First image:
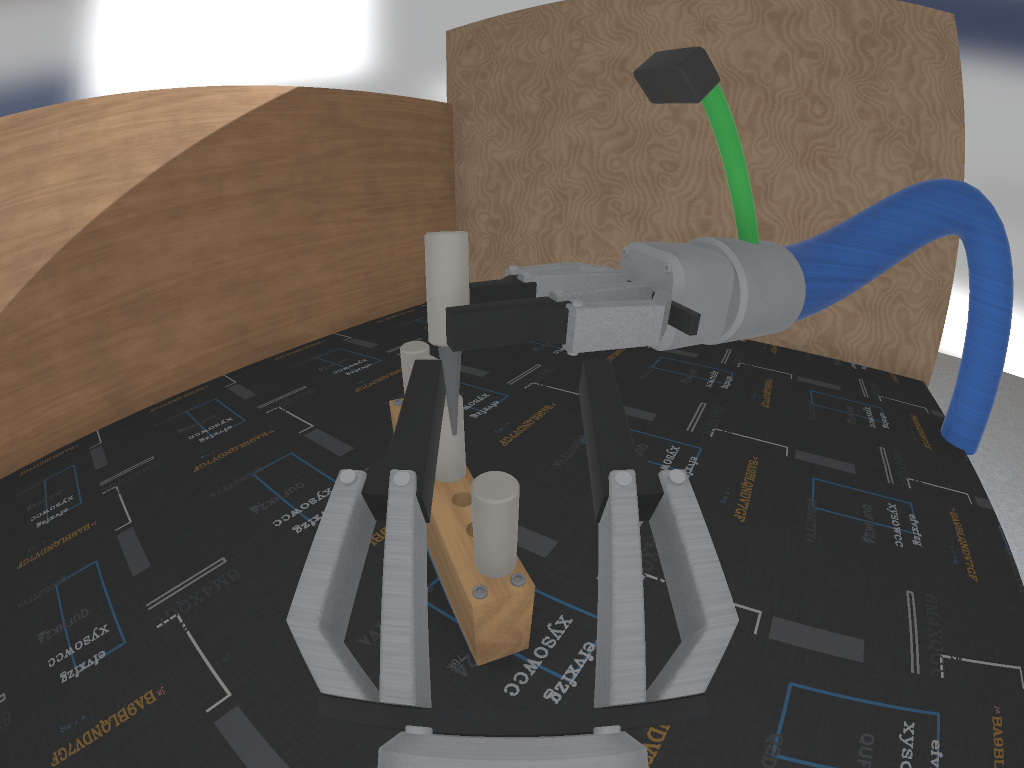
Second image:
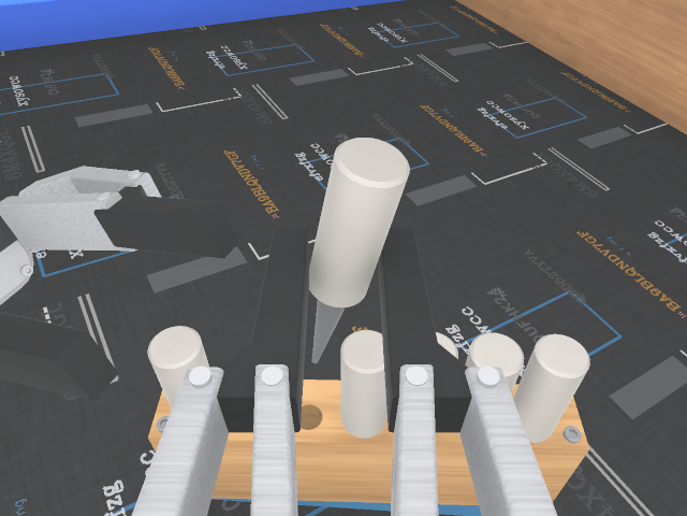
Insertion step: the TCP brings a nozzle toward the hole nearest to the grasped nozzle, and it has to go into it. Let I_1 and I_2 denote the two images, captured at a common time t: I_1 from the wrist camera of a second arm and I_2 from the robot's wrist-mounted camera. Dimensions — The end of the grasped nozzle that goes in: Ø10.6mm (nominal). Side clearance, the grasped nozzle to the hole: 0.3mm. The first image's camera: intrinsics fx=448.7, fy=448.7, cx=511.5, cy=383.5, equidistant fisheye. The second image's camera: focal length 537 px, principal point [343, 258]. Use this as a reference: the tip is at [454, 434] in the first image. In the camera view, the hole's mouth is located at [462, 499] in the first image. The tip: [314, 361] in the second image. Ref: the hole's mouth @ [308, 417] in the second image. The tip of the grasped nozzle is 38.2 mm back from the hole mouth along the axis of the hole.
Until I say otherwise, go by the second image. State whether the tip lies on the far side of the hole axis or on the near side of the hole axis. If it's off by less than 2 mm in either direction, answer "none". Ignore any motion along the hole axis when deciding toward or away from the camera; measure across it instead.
none

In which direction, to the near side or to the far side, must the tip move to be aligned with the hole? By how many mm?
0 mm

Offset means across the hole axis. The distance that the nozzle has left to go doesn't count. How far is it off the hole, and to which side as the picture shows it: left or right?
4 mm to the right

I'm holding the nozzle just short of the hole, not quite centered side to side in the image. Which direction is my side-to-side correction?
Leftward.

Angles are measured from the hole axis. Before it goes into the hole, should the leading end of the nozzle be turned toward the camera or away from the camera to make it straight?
toward

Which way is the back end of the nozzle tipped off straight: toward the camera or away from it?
The back end is tipped toward the camera.
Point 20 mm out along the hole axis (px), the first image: [460, 469]
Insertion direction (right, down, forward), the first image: [-0.02, 0.87, 0.49]
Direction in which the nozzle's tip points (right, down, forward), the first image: [0.01, 0.95, 0.31]
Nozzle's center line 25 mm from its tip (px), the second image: [326, 320]
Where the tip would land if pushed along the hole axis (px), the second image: [318, 415]
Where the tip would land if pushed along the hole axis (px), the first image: [458, 494]
